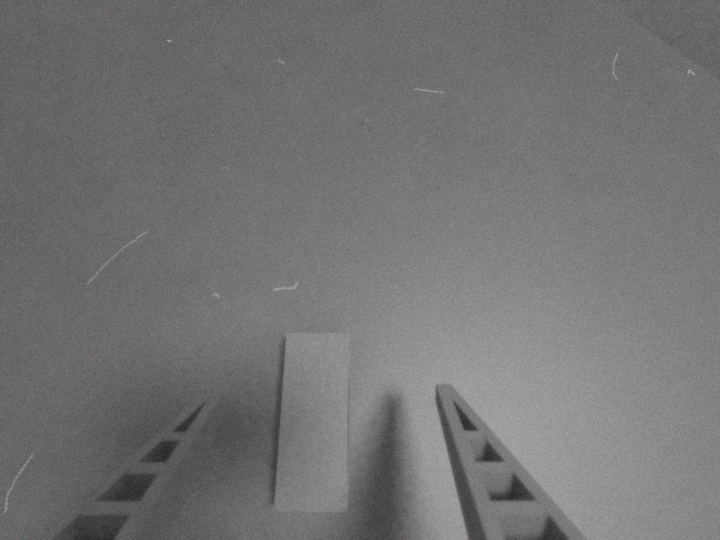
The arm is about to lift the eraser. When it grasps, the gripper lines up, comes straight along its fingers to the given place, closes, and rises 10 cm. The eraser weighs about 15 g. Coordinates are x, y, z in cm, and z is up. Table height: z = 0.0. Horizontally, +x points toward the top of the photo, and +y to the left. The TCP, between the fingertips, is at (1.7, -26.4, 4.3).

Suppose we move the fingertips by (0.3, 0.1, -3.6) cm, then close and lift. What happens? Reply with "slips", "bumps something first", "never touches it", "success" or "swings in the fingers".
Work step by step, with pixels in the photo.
Open fingertips: (255, 395) and (417, 394)
Their height above the table: 0.7 cm
Way in: clear.
The fingers overlap it by 1.0 cm from their tips.
Width at the pads: 2.3 cm
Once gripped, the pads press on it head-on.
Weight: about 15 g
Center of mass: (316, 416)
The pads can hold that.
Answer: success
